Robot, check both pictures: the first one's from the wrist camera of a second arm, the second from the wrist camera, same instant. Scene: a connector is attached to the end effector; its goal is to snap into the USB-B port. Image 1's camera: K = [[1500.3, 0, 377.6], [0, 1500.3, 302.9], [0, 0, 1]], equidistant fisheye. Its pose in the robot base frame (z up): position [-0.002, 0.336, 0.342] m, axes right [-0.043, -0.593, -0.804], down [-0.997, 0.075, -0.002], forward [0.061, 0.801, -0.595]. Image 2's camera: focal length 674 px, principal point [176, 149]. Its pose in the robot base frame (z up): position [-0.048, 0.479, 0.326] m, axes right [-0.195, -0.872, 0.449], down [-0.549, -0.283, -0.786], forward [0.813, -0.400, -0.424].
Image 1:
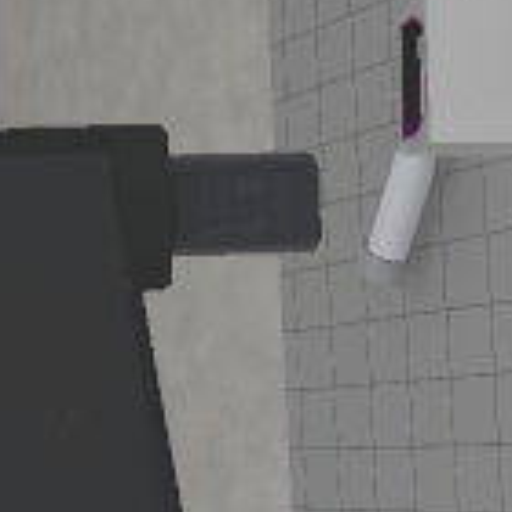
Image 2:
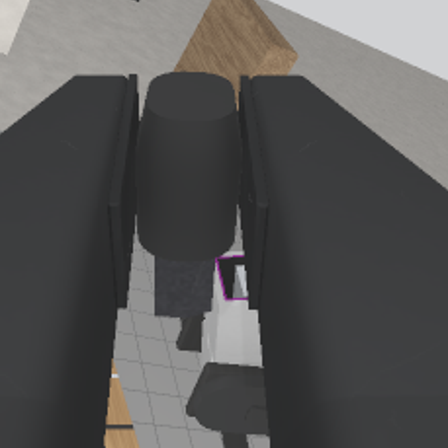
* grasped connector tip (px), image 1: [314, 202]
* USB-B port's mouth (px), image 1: [412, 76]
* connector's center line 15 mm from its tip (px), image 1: [130, 207]
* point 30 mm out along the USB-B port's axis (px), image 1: [11, 82]
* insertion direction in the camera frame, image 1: [0.98, -0.03, 0.18]
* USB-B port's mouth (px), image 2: [247, 276]
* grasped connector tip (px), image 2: [183, 295]
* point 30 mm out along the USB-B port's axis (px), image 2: [266, 102]
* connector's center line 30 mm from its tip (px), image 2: [191, 98]
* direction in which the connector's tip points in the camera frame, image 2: [-0.02, 0.83, 0.56]
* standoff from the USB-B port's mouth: 6 mm
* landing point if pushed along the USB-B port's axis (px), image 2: [182, 327]
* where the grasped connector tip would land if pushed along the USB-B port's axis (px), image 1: [388, 201]
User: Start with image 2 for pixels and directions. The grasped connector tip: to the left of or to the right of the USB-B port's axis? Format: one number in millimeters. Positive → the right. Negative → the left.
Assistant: -9
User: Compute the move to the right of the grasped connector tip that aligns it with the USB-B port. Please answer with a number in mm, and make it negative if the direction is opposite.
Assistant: 9
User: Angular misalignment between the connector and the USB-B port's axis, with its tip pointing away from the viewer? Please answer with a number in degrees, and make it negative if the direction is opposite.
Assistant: 0
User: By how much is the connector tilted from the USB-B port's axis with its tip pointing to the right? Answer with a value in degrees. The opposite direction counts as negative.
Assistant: 0
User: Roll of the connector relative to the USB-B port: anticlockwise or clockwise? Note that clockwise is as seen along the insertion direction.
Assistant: clockwise
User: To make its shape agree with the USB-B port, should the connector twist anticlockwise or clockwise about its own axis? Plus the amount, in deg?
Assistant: anticlockwise, 8°
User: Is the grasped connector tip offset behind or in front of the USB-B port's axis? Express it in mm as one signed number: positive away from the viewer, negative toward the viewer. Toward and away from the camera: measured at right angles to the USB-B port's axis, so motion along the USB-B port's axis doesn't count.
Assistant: -11
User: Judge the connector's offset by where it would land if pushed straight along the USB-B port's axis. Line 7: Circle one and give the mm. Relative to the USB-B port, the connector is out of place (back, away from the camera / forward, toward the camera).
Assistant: Forward, toward the camera, 11 mm
